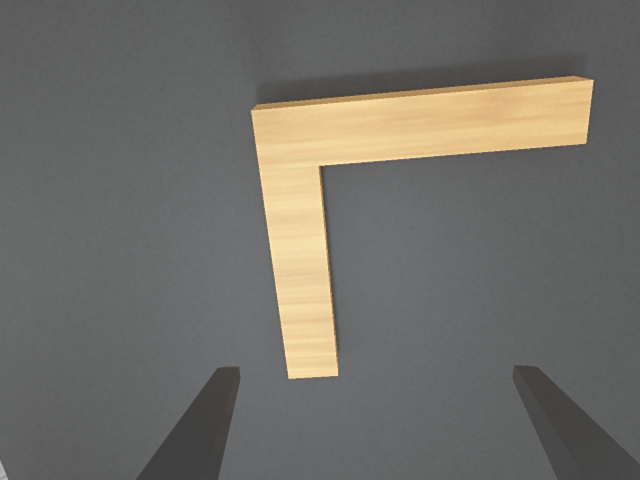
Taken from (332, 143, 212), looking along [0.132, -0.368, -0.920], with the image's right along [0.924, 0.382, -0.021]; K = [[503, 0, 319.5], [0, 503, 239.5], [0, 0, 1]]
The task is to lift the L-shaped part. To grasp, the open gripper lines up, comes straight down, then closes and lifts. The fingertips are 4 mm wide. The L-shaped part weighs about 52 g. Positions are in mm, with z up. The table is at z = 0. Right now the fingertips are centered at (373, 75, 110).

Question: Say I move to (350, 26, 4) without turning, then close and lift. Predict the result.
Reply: It's held firmly, and lifts cleanly.
